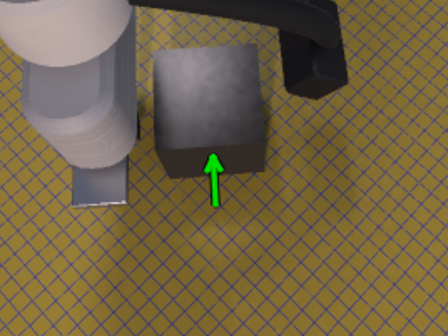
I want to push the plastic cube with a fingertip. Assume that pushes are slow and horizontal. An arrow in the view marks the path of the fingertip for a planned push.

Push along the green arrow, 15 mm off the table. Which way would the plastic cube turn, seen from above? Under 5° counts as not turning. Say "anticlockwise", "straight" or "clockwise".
straight
